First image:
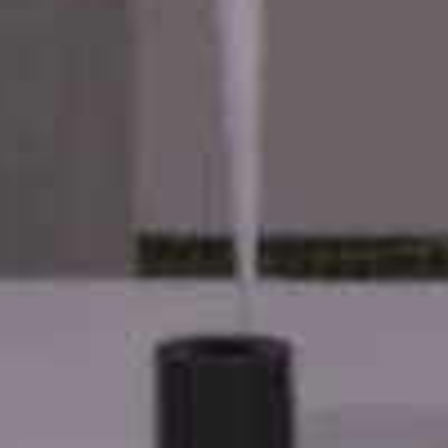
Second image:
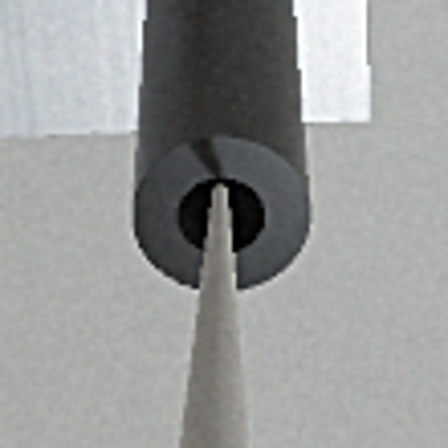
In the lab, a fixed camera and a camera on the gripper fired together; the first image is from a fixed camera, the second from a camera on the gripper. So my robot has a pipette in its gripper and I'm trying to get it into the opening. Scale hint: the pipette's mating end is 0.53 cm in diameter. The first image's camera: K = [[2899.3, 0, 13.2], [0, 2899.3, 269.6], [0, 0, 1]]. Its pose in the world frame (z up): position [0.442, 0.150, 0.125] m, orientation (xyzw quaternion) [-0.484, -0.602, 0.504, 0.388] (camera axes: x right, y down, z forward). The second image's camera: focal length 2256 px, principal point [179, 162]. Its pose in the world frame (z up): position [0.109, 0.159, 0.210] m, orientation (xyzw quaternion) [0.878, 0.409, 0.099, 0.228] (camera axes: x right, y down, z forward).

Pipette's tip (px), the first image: [247, 326]
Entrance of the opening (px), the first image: [223, 348]
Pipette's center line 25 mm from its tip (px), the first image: [240, 68]
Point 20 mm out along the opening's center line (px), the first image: [222, 140]
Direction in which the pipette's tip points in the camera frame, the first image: [0.04, 0.98, 0.19]
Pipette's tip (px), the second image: [220, 191]
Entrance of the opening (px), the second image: [221, 216]
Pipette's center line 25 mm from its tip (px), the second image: [216, 389]
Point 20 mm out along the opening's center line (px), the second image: [222, 365]
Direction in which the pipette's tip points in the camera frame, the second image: [0.03, -0.50, 0.87]
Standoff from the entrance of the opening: 2 mm
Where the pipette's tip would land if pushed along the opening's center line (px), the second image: [220, 180]
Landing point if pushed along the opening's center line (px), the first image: [247, 343]

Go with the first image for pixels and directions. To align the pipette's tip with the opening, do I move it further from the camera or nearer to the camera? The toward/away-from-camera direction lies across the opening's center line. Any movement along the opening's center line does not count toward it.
Nearer

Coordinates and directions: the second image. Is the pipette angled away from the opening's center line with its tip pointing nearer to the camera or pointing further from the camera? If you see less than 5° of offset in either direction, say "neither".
neither
